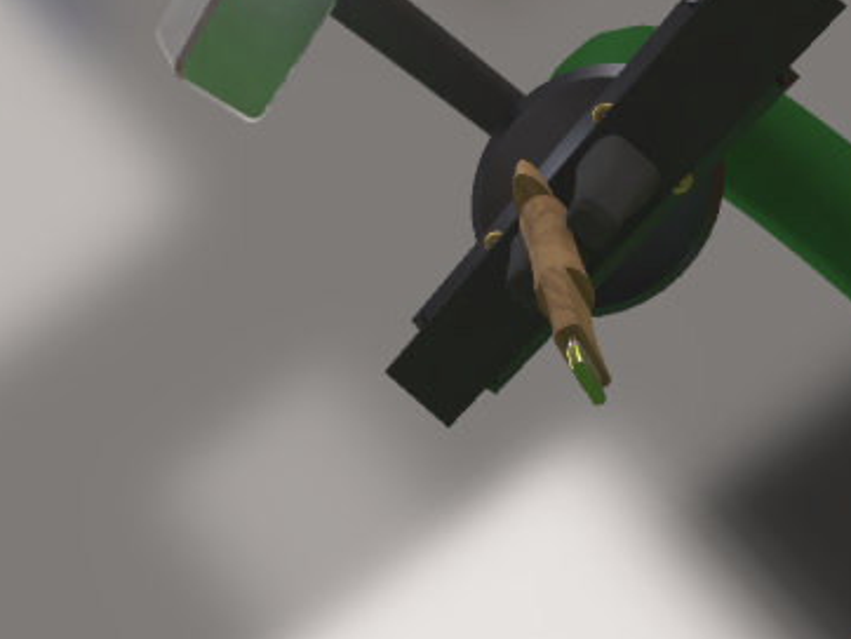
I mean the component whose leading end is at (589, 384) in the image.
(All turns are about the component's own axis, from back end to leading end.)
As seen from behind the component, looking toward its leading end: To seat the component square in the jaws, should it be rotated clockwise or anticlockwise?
clockwise
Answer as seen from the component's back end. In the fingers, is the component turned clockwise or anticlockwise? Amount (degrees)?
anticlockwise, 18.3 degrees
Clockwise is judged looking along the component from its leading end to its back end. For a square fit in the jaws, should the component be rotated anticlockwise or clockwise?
anticlockwise
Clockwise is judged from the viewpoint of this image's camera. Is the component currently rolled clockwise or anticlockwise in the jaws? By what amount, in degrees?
clockwise, 18.3 degrees
